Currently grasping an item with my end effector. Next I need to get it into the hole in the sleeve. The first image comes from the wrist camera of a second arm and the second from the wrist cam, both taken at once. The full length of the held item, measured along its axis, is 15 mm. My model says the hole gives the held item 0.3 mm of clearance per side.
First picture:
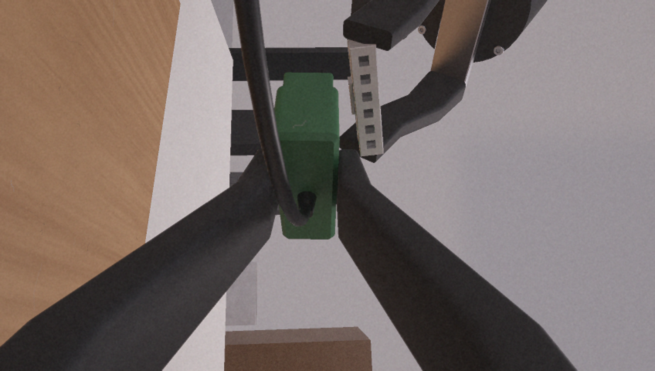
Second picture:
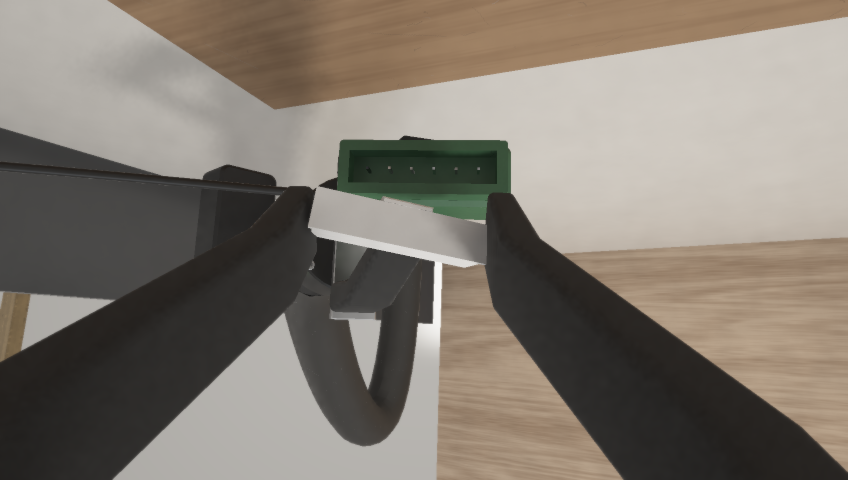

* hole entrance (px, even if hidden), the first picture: (310, 129)
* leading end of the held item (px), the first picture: (367, 105)
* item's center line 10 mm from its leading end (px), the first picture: (365, 95)
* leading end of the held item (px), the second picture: (393, 235)
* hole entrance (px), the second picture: (422, 166)
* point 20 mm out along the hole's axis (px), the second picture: (414, 141)
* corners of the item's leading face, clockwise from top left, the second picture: (318, 202), (469, 235), (464, 267), (311, 235)
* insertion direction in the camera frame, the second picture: [0.08, 0.14, 0.99]
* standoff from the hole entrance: 5.9 mm
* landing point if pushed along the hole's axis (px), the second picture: (396, 239)
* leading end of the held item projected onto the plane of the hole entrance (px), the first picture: (368, 116)
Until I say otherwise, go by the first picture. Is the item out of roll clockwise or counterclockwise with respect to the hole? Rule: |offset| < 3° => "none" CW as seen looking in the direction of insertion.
clockwise
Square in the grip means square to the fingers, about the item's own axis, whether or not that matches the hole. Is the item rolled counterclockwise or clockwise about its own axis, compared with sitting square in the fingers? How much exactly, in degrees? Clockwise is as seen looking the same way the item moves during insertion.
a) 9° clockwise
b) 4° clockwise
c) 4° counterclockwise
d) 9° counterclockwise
a
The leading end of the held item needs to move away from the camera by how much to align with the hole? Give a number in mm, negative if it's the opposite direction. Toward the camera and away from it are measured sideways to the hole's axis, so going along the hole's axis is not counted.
5.1
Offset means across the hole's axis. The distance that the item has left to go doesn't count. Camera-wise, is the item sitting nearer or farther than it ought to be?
nearer
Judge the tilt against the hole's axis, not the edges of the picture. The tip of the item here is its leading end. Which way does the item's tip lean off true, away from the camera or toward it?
Toward
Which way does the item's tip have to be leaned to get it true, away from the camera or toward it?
Away
